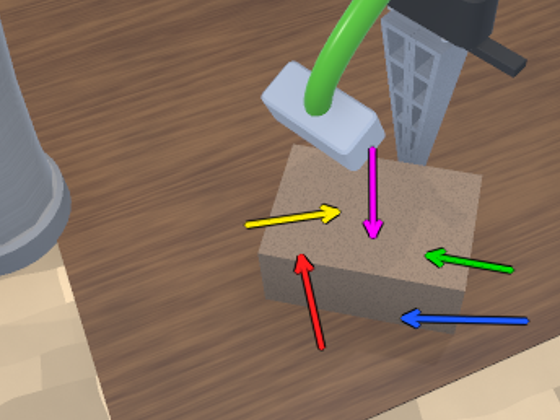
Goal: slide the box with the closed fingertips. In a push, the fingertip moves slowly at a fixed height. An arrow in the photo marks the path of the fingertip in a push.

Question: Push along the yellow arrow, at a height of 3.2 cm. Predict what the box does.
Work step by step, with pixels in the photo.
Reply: The push goes from (247, 224) to (336, 212).
In the photo, it goes mostly right.
The center of mass is at (372, 238). Projected to the push's height, it's at (372, 231).
The push's line passes above the center of mass.
Pushing right, above the center of mass, turns it clockwise.
Answer: It slides, and turns clockwise by about 15° (seen from above).
